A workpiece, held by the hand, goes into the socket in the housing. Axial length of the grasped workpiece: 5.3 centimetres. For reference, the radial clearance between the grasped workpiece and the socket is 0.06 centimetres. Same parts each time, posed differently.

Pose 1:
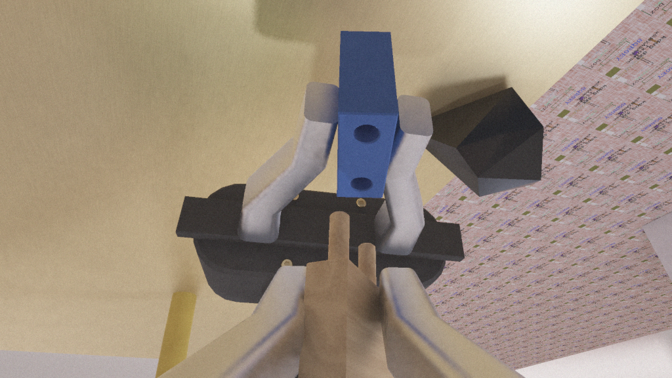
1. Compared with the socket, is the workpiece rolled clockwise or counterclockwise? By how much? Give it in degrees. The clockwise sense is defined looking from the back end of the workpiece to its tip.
Counterclockwise, 24°
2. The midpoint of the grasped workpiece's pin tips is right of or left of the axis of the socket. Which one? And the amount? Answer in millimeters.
Left, 2.8 mm
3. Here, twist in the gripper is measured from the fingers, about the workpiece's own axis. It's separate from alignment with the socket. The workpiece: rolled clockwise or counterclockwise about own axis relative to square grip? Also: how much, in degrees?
Counterclockwise, 23°
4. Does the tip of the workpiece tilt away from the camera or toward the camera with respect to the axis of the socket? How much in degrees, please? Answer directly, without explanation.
Toward, 3°
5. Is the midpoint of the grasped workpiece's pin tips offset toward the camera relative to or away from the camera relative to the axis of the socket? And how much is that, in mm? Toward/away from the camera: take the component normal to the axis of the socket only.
Away, 17.3 mm

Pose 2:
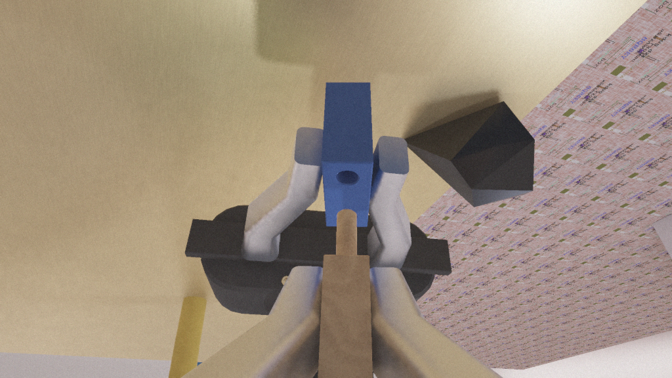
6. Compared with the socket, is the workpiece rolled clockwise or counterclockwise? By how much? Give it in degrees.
0°
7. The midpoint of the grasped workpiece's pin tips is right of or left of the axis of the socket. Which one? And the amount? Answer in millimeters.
0.0 mm
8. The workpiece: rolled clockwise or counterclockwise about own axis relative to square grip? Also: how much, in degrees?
0°
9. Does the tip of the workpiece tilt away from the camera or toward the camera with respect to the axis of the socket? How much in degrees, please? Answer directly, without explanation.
0°
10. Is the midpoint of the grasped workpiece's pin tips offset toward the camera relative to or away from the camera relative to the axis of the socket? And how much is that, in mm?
0.0 mm

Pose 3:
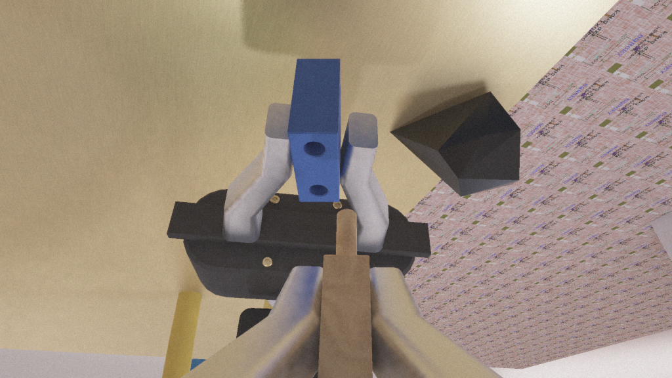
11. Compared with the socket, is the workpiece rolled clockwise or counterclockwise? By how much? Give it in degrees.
0°
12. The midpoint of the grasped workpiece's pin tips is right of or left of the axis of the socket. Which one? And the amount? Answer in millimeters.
Right, 10.1 mm
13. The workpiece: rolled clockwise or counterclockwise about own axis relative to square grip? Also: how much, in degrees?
0°
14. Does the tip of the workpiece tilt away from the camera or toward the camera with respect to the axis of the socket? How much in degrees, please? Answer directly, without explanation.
0°
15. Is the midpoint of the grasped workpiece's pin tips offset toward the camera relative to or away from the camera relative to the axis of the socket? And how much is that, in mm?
Away, 2.3 mm

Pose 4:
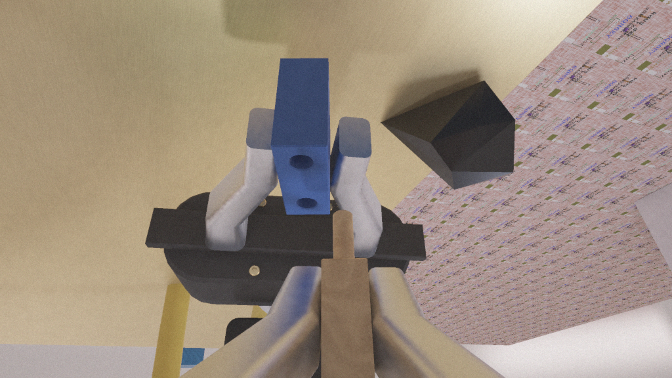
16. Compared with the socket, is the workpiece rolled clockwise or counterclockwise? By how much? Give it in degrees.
Counterclockwise, 1°
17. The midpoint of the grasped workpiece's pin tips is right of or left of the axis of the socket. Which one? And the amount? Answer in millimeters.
Right, 11.5 mm
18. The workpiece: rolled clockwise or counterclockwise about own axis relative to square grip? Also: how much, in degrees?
0°
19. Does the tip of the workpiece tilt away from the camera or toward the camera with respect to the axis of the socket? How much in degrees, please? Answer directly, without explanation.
0°
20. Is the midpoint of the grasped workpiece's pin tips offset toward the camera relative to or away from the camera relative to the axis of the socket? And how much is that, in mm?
Away, 7.9 mm

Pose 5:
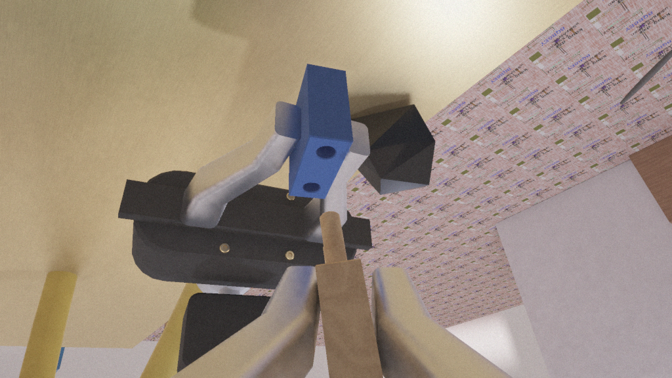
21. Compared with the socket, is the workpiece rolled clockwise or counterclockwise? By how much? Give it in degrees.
Counterclockwise, 17°
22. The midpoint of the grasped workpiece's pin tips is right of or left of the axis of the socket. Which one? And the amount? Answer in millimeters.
Right, 2.9 mm
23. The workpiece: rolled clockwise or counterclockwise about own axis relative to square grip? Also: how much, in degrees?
0°
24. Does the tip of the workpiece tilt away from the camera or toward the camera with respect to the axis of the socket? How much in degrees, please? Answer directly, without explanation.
Toward, 3°
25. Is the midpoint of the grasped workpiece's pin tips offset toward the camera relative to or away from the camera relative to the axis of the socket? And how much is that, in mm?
Toward, 9.5 mm

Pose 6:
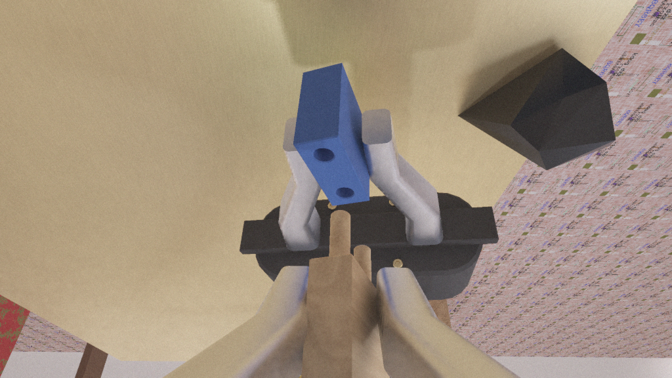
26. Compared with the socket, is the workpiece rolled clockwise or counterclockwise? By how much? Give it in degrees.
0°
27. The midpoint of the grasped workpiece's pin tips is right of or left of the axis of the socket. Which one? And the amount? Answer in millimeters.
Right, 6.1 mm
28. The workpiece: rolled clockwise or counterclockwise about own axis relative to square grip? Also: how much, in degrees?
Counterclockwise, 18°
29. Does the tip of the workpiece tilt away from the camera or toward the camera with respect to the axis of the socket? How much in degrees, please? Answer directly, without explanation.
0°
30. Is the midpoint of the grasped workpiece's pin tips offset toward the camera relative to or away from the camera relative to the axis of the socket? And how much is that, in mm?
Toward, 1.8 mm
